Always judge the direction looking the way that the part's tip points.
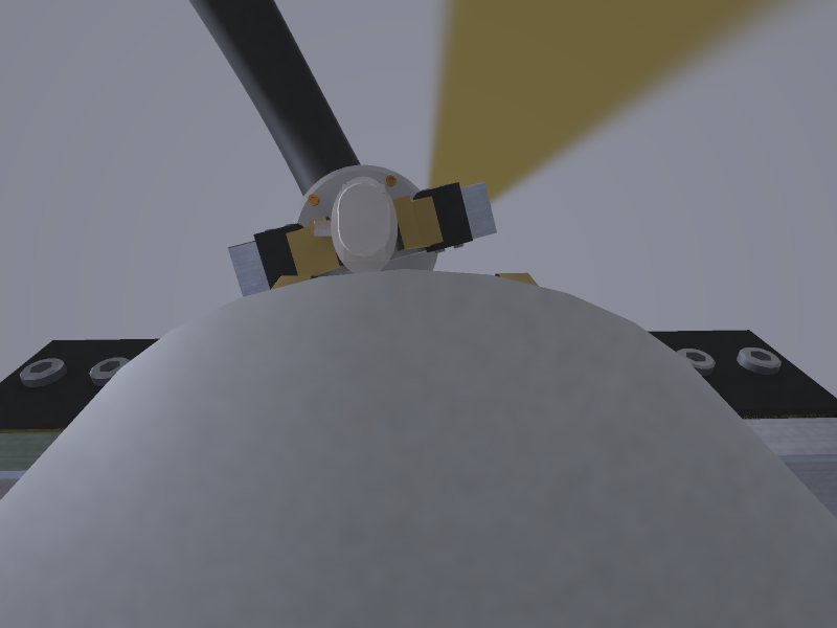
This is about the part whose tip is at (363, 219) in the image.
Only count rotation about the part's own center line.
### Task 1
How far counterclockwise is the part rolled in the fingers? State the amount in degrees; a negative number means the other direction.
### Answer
14
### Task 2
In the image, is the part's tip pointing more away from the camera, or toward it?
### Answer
Toward
